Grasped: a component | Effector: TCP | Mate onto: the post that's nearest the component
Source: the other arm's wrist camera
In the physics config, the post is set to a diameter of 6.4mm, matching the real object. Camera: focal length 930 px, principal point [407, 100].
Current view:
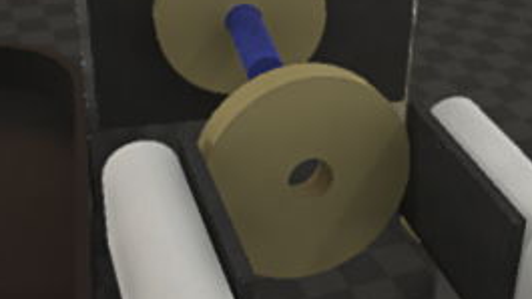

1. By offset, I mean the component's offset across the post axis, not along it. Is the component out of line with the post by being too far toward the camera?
No

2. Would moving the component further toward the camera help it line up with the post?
Yes

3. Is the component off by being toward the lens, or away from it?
Away from the lens, 1 mm.

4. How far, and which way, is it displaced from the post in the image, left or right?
1 mm left

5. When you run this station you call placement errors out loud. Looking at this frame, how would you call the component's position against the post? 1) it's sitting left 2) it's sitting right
1

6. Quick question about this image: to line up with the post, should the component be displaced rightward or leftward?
It should be displaced rightward.

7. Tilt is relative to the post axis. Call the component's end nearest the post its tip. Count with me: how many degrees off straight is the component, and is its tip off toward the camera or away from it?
5 degrees, away from the camera.

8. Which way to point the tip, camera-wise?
Toward the camera.

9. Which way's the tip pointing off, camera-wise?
Away from the camera.

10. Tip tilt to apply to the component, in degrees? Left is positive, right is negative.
-9°

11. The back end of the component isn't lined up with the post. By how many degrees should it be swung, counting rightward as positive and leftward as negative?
-9°
